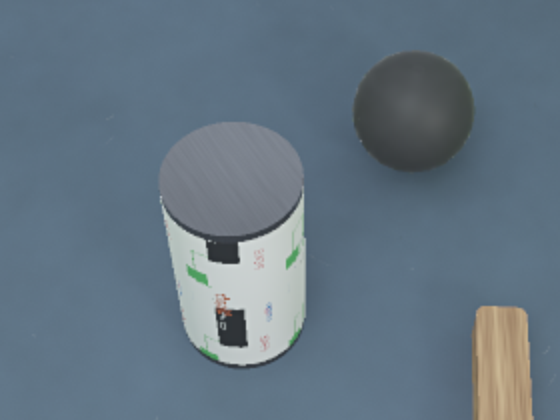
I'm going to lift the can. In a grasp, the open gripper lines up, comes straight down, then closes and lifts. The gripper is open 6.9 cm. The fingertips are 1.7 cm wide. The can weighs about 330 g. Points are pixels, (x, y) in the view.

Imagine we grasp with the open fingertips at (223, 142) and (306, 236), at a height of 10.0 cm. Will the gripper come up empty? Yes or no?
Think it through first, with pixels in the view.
Way in: clear.
The fingers overlap it by 2.2 cm from their tips.
Width at the pads: 6.3 cm
Once gripped, the pads press on it about 20° from head-on.
Weight: about 330 g
Center of mass: (238, 252), 1.8 cm horizontally from the middle of where it's gripped
The pads can hold that.
Answer: No
